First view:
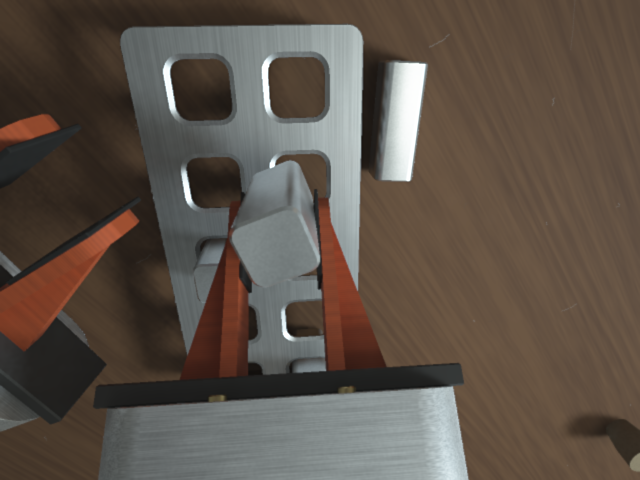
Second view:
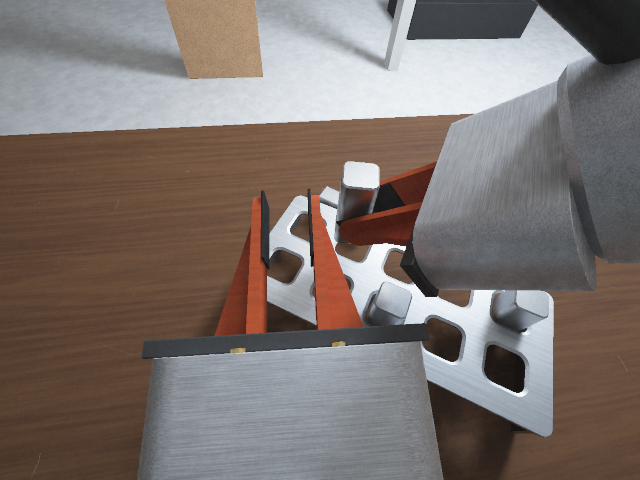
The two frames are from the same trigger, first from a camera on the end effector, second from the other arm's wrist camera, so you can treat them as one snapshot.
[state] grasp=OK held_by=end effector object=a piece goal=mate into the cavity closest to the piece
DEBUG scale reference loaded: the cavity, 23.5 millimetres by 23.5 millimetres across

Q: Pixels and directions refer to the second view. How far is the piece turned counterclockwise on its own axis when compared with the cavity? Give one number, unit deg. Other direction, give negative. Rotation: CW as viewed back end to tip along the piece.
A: 20

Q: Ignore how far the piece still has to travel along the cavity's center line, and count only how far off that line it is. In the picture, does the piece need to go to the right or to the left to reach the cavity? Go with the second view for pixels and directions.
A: It needs to go to the right.

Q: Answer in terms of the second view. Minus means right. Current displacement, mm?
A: 4.8 mm

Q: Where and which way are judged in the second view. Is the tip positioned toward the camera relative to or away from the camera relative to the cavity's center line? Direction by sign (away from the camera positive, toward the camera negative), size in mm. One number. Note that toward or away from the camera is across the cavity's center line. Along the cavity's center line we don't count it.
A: -7.1

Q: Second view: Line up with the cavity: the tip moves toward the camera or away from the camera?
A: Away

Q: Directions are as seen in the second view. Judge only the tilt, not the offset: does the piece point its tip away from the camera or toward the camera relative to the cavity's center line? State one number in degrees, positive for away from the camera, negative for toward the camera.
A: 1

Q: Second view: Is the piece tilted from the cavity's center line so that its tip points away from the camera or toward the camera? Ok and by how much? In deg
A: Away, 1°

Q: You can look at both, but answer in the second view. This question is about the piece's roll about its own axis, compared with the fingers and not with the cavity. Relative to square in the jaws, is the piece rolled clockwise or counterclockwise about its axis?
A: Counterclockwise

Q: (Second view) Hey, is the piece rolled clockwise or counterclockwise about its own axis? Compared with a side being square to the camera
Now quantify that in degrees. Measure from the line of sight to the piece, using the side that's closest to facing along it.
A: Counterclockwise, 7°
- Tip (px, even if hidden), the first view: [282, 190]
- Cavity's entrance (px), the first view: [301, 180]
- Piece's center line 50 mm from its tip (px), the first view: [276, 242]
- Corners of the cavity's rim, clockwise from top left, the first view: [273, 155], [326, 153], [327, 203], [277, 206]
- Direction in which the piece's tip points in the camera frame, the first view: [-0.06, -0.41, 0.91]
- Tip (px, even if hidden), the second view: [349, 232]
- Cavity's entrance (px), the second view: [352, 245]
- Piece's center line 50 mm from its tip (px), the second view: [360, 180]
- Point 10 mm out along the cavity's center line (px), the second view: [354, 238]
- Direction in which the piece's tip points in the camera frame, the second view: [-0.04, 0.56, 0.83]
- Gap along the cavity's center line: 25.9 mm
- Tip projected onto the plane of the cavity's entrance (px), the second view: [344, 251]
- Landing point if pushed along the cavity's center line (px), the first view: [283, 173]
